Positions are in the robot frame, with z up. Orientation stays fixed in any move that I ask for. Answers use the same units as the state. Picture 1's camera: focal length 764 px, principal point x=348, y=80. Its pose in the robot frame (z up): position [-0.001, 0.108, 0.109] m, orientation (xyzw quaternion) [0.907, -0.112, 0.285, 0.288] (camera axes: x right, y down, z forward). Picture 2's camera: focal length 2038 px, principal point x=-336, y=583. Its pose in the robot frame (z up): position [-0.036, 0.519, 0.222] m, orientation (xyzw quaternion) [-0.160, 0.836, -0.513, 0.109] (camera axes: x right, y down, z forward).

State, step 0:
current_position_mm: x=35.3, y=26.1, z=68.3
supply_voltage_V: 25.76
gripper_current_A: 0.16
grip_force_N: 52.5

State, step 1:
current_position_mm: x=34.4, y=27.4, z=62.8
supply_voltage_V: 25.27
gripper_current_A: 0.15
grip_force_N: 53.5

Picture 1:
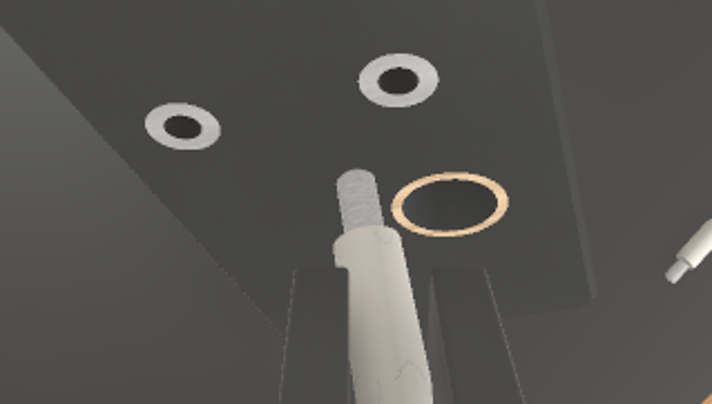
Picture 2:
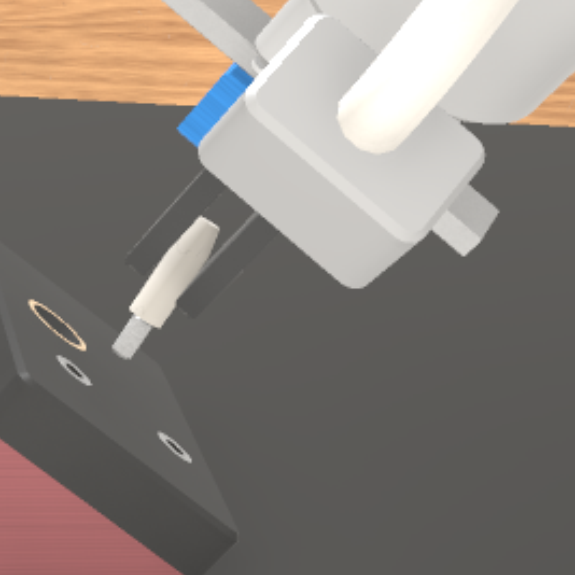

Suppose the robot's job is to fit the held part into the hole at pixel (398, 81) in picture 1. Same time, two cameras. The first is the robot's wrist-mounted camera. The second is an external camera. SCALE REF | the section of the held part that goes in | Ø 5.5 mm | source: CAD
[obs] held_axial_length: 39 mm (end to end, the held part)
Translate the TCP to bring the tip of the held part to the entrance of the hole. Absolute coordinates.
x=43.1, y=39.9, z=61.9
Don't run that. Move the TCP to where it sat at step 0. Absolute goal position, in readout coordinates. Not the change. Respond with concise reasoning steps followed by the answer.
Now at x=34.4, y=27.4, z=62.8
Move by x=0.9, y=-1.3, z=5.5
x: 34.4 + 0.9 = 35.3
y: 27.4 - 1.3 = 26.1
z: 62.8 + 5.5 = 68.3
So: x=35.3, y=26.1, z=68.3
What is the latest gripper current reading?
0.15 A
